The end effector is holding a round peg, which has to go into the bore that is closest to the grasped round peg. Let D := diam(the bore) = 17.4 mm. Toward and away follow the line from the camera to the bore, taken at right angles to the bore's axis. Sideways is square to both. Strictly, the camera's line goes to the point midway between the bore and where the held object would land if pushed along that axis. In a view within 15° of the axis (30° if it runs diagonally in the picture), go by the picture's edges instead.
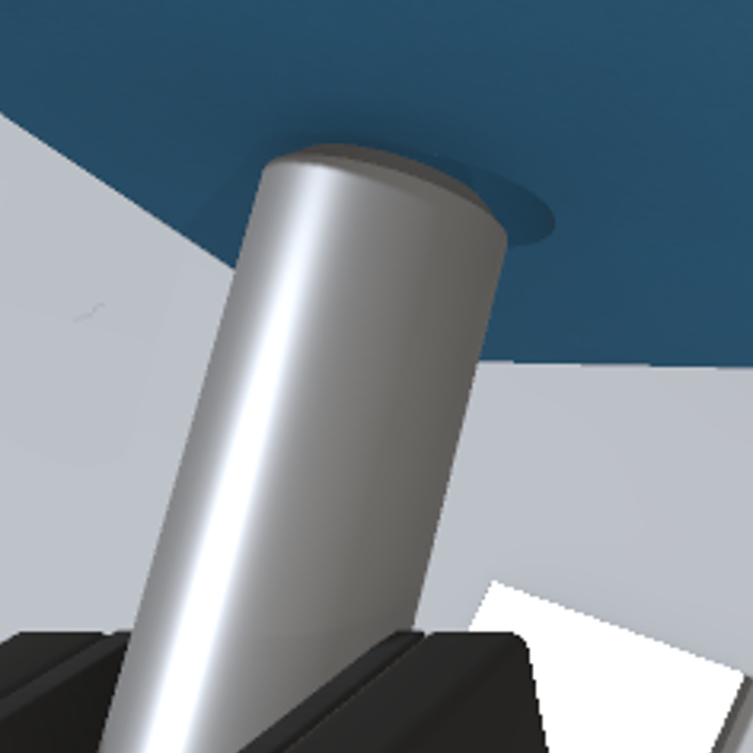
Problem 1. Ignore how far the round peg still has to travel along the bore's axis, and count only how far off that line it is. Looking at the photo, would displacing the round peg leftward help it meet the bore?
No
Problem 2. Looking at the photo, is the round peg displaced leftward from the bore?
Yes
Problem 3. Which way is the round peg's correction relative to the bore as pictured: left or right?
Right
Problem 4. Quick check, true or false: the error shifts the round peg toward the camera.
True
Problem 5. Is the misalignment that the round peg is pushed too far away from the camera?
No
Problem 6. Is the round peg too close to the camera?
Yes.
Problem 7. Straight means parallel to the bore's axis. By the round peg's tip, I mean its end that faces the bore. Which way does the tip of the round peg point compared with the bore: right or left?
Right
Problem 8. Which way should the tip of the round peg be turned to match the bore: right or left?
Left
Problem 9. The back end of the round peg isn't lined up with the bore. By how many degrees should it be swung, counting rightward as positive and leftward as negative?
+4°
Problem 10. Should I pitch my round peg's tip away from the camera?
Yes.
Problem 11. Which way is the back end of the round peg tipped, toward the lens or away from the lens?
Away from the lens
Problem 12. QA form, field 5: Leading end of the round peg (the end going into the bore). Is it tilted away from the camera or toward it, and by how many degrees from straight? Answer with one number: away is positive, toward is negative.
-3°
